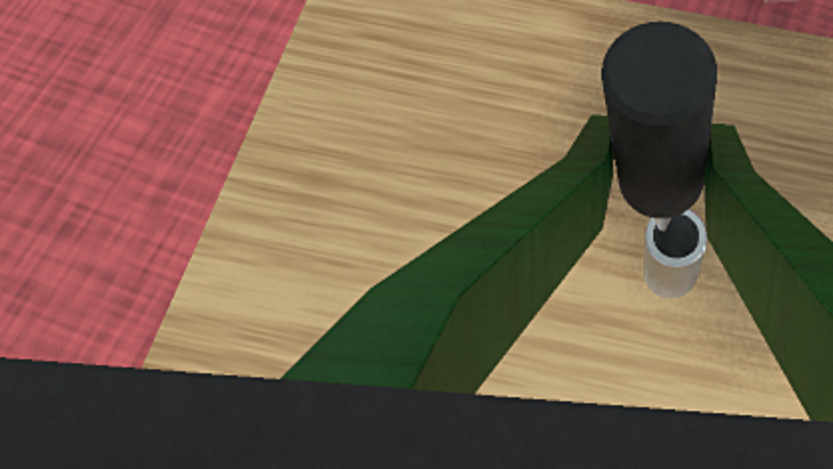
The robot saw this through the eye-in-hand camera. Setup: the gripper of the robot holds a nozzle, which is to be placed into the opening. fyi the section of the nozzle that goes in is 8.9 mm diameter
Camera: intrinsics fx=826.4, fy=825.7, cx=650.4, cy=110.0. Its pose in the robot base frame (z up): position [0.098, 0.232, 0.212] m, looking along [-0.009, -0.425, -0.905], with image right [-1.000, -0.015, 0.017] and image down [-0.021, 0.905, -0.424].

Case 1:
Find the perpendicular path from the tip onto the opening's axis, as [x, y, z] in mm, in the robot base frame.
[-3.5, -1.6, 0.0]

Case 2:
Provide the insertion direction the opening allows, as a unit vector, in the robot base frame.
[0.00, 0.00, -1.00]

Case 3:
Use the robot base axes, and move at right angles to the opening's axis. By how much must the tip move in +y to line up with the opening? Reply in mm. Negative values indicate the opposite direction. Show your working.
Move right ≈ 3.2 mm, along [-0.99, 0.12, 0.00]
Move away from the camera ≈ 2.0 mm, along [-0.12, -0.99, 0.00]
y: 3.2 × 0.12 + 2.0 × -0.99 = -1.6 mm
Answer: -1.6

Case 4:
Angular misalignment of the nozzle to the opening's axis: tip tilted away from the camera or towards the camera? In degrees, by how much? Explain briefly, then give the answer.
If it were straight, the nozzle would be seen about 17° from end-on
It's seen about 16° from end-on
Its top leans 17 - 16 = 1° towards the camera, so its tip points away from the camera
Answer: Away, 1°

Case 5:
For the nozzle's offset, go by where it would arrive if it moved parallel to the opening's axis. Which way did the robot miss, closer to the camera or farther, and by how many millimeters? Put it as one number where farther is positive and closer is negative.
-2.0 mm

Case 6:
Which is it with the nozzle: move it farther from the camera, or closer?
Move it farther from the camera, 2.0 mm.

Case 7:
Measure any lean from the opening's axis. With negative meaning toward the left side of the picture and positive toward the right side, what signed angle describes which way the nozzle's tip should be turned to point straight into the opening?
-2°

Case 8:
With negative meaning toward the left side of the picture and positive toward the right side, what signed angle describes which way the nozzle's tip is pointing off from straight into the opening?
+2°

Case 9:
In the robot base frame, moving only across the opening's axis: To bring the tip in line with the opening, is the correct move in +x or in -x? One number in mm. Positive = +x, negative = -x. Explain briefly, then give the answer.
Move right ≈ 3.2 mm, along [-0.99, 0.12, 0.00]
Move away from the camera ≈ 2.0 mm, along [-0.12, -0.99, 0.00]
x: 3.2 × -0.99 + 2.0 × -0.12 = -3.4 mm
Answer: -3.4
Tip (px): (662, 226)
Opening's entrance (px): (676, 235)
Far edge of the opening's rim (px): (678, 213)
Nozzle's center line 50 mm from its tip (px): (660, 136)
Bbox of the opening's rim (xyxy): [652, 213, 699, 258]
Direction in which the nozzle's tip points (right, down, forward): [0.02, 0.41, 0.91]
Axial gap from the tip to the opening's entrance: 11.8 mm
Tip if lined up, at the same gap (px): (678, 219)
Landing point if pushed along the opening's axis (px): (660, 242)
